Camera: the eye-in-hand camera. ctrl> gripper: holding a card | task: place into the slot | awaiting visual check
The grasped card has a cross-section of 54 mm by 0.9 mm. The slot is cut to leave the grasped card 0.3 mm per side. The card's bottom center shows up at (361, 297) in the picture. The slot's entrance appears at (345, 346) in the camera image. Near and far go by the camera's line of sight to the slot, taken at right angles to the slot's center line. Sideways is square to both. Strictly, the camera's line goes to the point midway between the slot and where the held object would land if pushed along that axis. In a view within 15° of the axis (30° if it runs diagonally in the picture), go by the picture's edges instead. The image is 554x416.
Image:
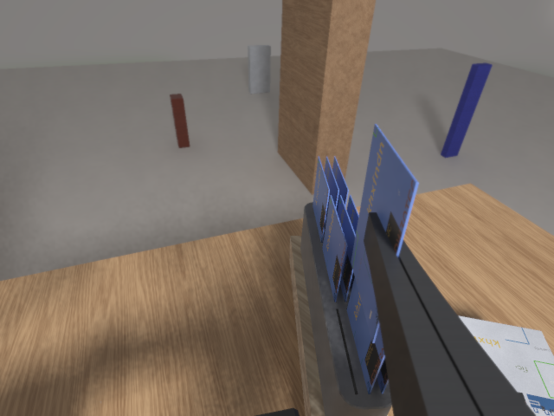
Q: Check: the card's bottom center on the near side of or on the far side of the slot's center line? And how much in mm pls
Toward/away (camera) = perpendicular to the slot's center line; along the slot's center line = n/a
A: Far side, 3.9 mm
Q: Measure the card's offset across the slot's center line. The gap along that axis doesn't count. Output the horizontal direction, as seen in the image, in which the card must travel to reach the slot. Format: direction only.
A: left
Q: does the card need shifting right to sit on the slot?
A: no
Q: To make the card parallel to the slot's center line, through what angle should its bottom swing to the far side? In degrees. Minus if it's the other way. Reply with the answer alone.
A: 1
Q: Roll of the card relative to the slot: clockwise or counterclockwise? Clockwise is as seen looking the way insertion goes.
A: Clockwise
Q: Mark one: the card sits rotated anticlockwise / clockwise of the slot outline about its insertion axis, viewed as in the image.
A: clockwise
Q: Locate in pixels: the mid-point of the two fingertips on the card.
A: (373, 224)
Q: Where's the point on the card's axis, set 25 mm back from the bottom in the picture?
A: (368, 263)
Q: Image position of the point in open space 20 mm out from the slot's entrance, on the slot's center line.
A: (351, 326)
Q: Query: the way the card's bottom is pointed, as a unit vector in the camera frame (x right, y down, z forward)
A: [0.00, 0.83, 0.56]
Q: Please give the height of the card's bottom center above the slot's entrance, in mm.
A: 41.3 mm
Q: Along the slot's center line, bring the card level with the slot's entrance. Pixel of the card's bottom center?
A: (349, 342)
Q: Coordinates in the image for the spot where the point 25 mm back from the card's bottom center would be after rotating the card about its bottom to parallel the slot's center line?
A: (370, 264)
